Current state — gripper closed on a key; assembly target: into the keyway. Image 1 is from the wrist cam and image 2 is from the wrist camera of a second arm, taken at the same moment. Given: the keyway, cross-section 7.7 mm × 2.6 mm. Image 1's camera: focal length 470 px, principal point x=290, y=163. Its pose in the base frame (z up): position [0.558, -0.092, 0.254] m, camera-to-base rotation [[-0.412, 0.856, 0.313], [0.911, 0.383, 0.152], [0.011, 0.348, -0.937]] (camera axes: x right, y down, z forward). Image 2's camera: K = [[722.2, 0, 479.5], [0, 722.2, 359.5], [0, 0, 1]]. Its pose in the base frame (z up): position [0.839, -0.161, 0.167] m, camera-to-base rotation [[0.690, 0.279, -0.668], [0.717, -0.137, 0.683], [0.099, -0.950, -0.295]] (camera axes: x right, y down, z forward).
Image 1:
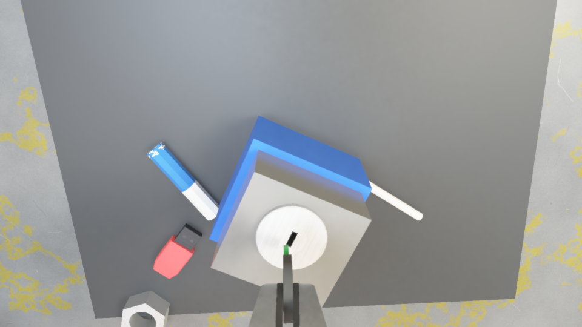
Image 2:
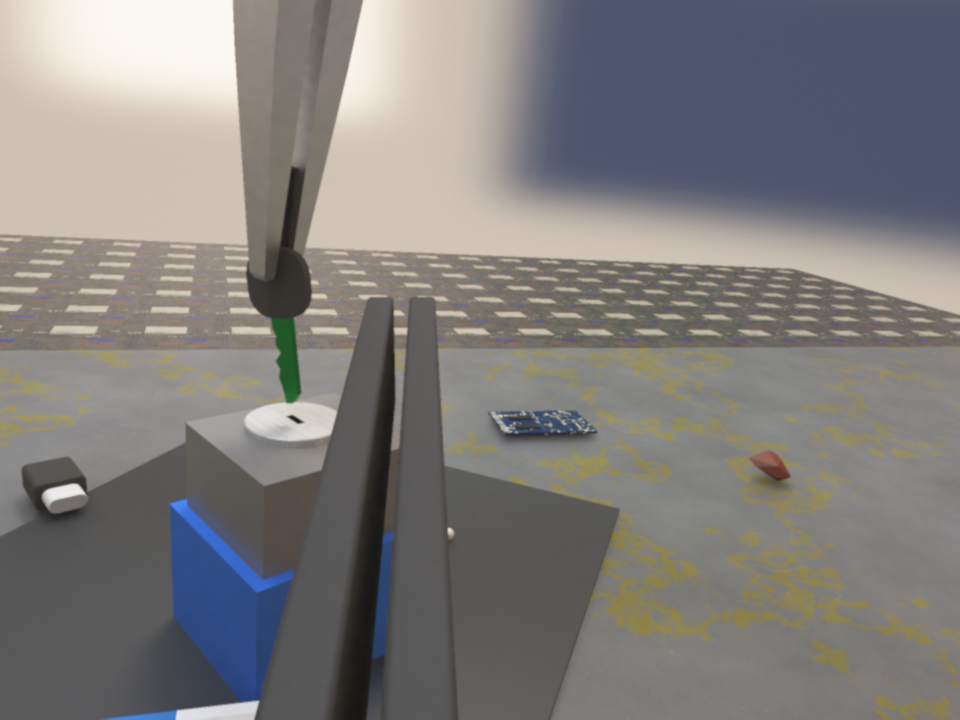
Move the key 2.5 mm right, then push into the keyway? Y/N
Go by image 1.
No. Swing the key's back end 9 deg away from the camera, pivoting on its tip. Twist it 24 deg clockwise, as seen from its back end. Then make that move, and slide it straight in.
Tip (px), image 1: x=285, y=247
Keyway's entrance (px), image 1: x=291, y=239
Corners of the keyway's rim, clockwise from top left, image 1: x=292, y=231, x=298, y=233, x=290, y=247, x=285, y=245
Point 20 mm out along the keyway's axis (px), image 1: x=292, y=264
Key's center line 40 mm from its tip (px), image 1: x=287, y=291
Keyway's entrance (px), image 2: x=295, y=419
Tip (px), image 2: x=291, y=402
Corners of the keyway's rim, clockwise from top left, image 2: x=285, y=416, x=292, y=414, x=305, y=422, x=298, y=424
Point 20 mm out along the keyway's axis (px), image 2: x=296, y=359
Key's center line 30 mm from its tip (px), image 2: x=281, y=307
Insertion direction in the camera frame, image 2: [-0.10, 0.95, 0.30]
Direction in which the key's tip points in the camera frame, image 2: [0.04, 0.97, 0.23]
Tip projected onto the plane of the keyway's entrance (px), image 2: x=290, y=422
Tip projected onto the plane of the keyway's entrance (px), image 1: x=285, y=239
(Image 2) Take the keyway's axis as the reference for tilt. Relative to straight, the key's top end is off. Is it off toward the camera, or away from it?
away
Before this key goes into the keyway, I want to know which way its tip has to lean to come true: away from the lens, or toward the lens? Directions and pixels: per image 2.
Away from the lens
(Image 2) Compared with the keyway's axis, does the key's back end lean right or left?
Left
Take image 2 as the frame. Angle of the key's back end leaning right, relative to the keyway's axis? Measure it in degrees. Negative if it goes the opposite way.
-7
